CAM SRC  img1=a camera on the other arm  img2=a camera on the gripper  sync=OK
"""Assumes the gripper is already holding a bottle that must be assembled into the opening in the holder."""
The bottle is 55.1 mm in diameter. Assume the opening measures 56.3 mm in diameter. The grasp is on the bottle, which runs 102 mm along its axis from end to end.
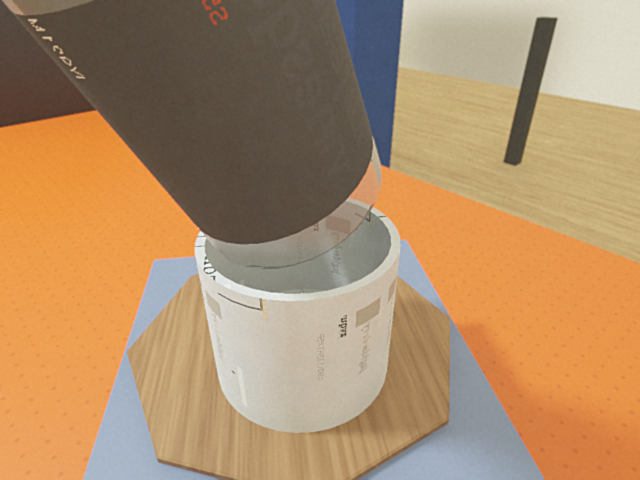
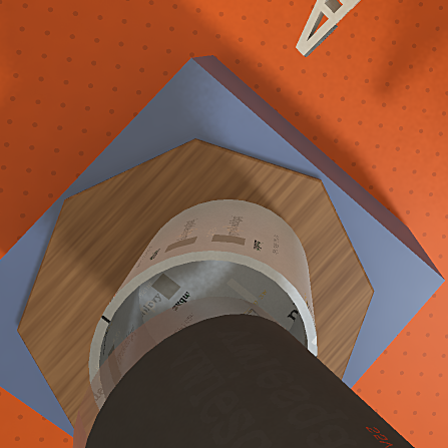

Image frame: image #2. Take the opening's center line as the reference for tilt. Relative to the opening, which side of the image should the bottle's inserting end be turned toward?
Right

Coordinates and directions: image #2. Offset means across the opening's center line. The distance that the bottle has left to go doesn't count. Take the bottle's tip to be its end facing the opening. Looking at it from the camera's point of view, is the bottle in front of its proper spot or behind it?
behind

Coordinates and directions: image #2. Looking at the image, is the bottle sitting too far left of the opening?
Yes

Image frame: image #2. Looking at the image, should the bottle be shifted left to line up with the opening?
No
